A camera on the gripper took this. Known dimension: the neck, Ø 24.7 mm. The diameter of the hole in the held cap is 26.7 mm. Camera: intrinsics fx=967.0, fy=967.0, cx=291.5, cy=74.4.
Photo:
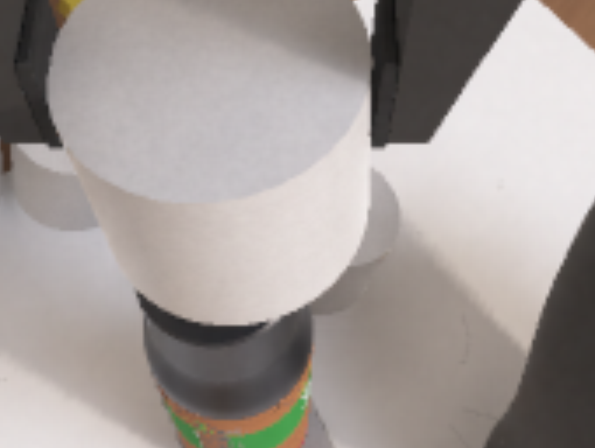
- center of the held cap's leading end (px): (237, 200)

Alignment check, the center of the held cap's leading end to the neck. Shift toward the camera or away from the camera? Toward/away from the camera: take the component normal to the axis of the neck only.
away

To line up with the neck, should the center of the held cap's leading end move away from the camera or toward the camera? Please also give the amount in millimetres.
3.8 mm away
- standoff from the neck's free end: 27.7 mm

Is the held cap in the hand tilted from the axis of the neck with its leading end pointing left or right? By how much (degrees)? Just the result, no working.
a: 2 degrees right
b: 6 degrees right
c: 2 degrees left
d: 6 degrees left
a

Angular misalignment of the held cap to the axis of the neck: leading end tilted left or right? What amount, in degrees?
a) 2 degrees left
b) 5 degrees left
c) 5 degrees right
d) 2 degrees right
d
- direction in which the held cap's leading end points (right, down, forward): [0.05, 0.59, 0.80]
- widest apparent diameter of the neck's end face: 163 px
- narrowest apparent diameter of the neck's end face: 152 px
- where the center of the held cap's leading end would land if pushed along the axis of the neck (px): (246, 282)
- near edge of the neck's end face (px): (227, 341)
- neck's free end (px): (216, 262)
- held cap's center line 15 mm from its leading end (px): (223, 133)

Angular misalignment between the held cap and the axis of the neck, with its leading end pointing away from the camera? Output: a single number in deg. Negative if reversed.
-4

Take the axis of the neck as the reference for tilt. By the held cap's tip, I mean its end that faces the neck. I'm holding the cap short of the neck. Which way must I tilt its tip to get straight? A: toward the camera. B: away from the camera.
B
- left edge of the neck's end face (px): (135, 275)
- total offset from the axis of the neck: 5.4 mm
